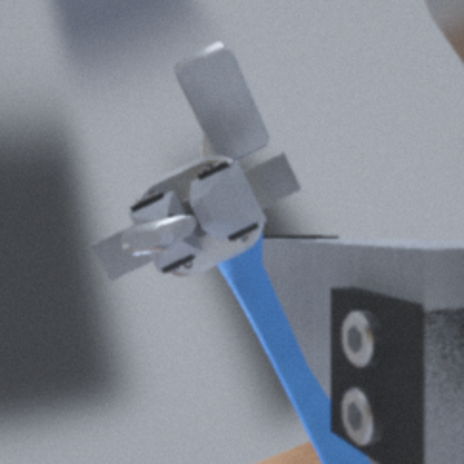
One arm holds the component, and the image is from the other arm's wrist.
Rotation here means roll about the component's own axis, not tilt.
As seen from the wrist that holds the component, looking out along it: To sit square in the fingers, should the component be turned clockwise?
yes

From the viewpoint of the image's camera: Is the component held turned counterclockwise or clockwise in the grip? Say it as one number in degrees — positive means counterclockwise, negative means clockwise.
-17
